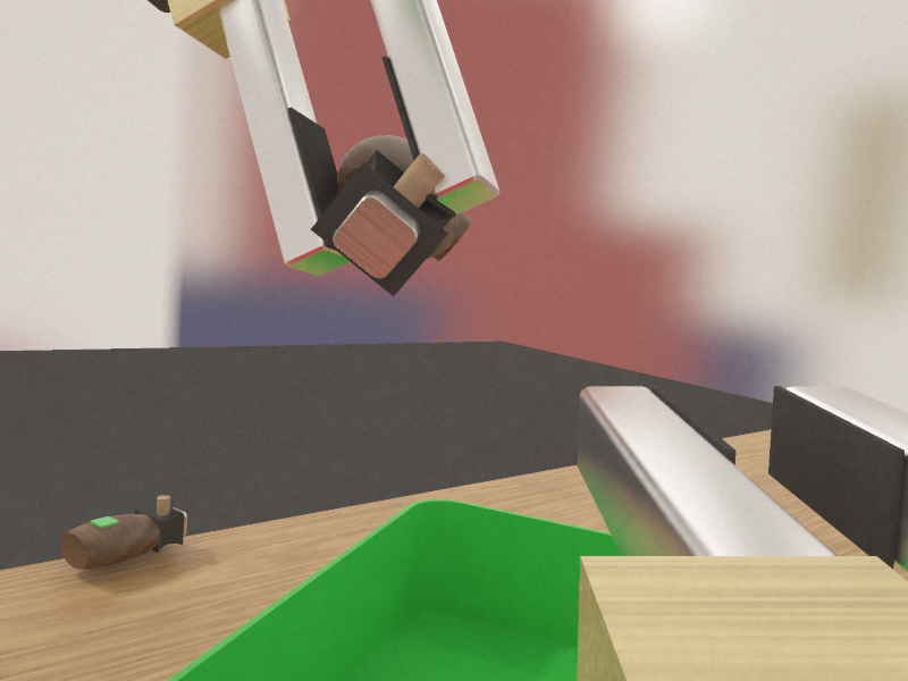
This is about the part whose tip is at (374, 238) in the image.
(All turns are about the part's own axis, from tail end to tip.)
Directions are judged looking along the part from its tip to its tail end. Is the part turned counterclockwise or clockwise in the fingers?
Counterclockwise
